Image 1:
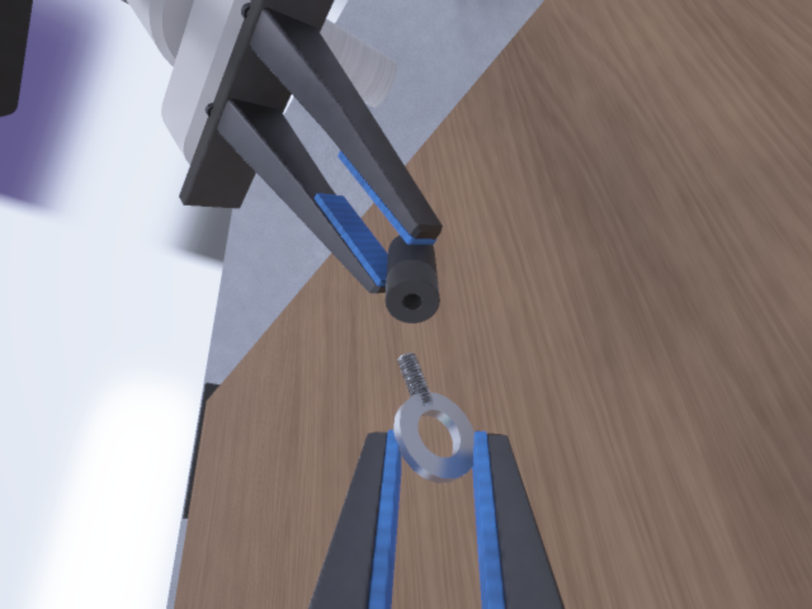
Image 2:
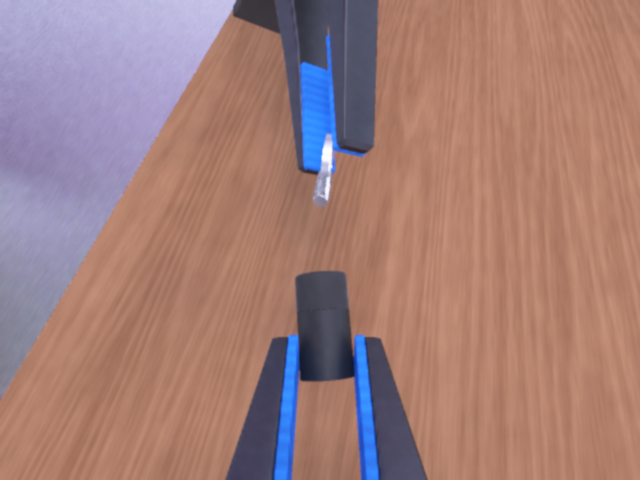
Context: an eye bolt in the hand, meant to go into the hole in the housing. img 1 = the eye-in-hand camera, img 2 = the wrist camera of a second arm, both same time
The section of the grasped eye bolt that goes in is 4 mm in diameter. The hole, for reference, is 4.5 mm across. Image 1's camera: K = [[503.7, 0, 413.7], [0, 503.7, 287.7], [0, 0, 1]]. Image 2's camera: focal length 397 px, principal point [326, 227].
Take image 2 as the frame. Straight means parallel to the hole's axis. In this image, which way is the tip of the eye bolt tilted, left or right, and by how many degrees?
Left, 10.3 degrees
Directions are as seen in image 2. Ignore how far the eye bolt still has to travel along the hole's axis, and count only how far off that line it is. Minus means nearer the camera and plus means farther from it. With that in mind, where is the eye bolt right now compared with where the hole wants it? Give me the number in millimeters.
-1 mm
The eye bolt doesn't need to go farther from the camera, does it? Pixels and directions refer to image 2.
Yes, it does.
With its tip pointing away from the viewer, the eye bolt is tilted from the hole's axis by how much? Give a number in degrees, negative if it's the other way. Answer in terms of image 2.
-29.6
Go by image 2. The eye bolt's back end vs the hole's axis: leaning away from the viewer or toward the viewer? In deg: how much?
away, 29.6 degrees
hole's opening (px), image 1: [412, 302]
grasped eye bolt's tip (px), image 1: [406, 357]
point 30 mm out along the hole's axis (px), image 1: [414, 394]
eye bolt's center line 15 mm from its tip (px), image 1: [433, 428]
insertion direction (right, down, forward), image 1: [-0.02, -0.53, 0.85]
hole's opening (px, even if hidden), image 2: [320, 275]
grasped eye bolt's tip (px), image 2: [320, 201]
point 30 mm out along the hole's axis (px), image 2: [312, 163]
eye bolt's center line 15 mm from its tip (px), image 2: [326, 166]
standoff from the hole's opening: 19 mm
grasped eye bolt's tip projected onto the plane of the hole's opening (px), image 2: [325, 274]
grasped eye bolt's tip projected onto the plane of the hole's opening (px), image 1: [406, 304]
